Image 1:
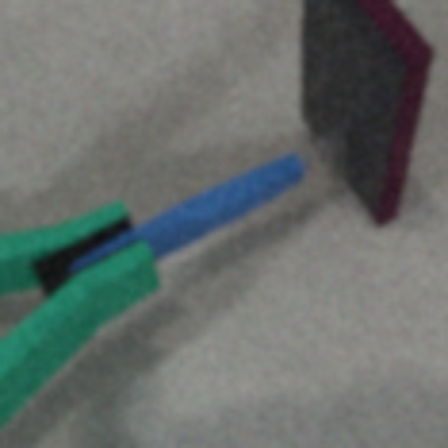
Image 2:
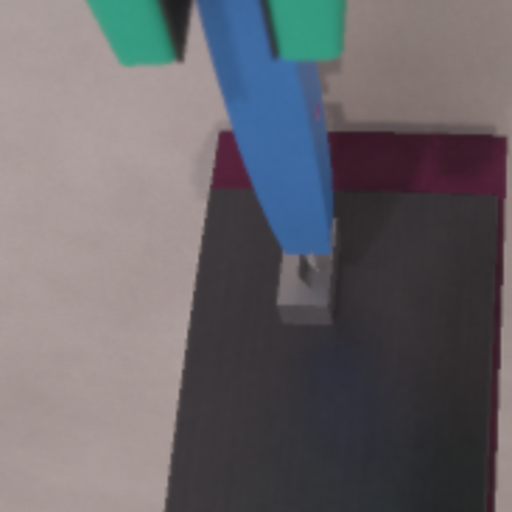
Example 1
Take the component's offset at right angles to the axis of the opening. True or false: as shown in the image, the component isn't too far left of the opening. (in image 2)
True
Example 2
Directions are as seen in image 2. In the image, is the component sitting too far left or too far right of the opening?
Right
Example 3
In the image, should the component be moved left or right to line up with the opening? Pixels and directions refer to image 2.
Left
